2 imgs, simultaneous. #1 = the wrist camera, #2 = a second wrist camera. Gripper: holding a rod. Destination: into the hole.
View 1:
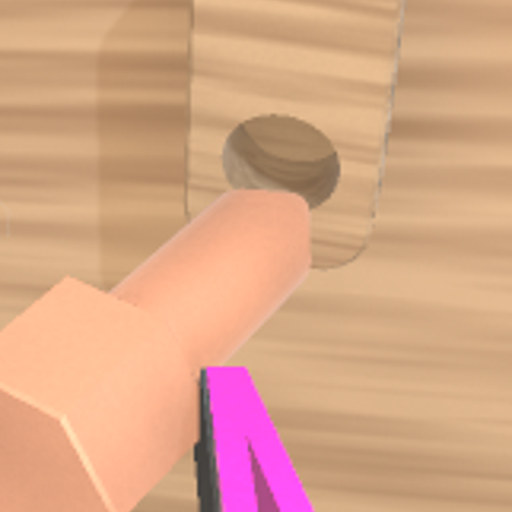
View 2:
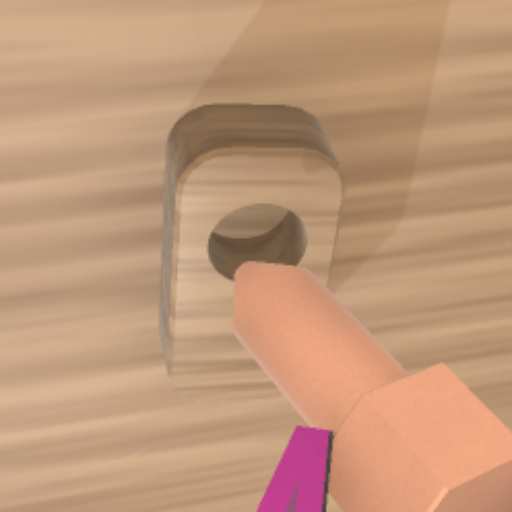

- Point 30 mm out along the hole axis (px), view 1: (238, 299)
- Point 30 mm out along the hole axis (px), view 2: (293, 362)
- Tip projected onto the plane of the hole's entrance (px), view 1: (304, 172)
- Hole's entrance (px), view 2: (258, 245)
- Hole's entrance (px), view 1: (280, 165)

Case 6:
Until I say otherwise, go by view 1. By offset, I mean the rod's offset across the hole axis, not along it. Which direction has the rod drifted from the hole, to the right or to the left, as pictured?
It has drifted to the right.
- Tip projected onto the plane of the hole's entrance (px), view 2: (238, 242)
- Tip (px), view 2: (246, 272)
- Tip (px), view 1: (294, 207)

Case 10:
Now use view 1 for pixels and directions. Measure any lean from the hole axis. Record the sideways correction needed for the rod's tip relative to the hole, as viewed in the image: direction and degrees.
Left, 20°

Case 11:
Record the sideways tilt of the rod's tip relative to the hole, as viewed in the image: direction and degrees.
Right, 20°
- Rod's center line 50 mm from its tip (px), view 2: (428, 477)
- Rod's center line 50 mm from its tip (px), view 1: (71, 418)

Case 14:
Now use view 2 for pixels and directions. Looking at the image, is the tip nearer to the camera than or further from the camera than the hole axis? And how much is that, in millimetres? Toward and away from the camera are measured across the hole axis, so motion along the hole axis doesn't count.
Nearer, 1.6 mm

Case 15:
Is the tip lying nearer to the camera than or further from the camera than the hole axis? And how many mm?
Nearer, 1.6 mm
